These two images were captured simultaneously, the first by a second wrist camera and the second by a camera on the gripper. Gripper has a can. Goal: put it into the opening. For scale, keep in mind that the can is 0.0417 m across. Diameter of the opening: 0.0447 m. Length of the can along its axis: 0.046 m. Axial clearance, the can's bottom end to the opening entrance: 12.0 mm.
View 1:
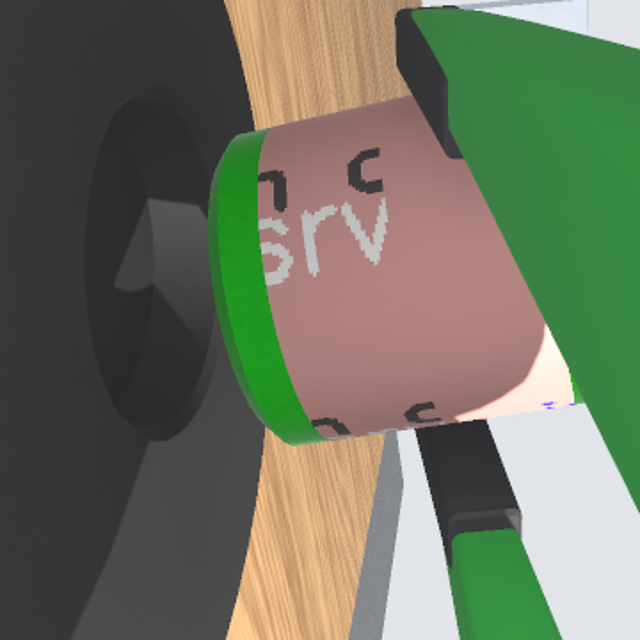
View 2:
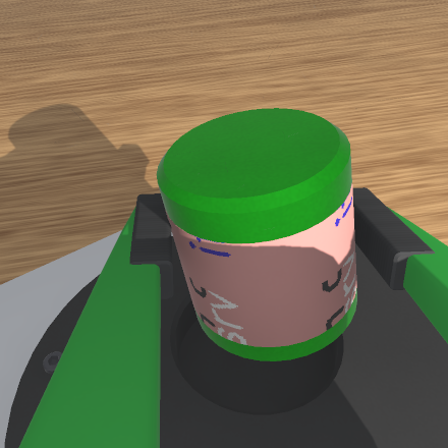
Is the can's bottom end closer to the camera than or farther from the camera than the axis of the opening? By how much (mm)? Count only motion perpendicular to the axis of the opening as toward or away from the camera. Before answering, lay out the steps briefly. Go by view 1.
View 1: leading end at (262, 288), opening at (169, 259)
View 2: leading end at (274, 299), opening at (255, 332)
Let g be the gap along the axis, d the offset away from view 1's camera, and s the offset downward in view 1
s ≈ 4.2 mm
In view 1 it looks 12.2 mm out along the axis: 0.92 g + 0.39 d - 0.01 s = 12.2
In view 2 it looks 8.6 mm out along the axis: 0.6 g + 0.76 d - 0.23 s = 8.6
Solving: g = 12.0 mm, d = 3.1 mm
Answer: 3.1 mm farther

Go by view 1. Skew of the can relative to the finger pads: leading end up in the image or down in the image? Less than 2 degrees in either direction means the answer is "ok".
down

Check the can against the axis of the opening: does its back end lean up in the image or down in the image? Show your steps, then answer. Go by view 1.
Leading end at (262, 288)
30 mm back along its center line: (483, 246)
If it were straight, that would be at (488, 283)
The difference has a component of 37.3 px up in the image
At about 7.9 px/mm, that's 37.3 / 7.9 = 4.7 mm
Its back end leans asin(4.7 / 30) = 9° that way, so its leading end points down in the image
Answer: up
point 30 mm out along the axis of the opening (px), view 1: (389, 252)
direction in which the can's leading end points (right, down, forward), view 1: [-0.96, 0.20, 0.21]
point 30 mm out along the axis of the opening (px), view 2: (256, 253)
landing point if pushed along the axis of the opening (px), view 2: (273, 327)
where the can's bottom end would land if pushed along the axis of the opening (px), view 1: (178, 289)

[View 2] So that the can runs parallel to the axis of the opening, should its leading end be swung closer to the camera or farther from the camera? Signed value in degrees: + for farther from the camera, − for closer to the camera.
3

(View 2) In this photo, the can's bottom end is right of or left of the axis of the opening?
right

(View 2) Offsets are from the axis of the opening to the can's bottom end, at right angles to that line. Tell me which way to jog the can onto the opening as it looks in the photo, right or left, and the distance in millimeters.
Left, 4.9 millimeters
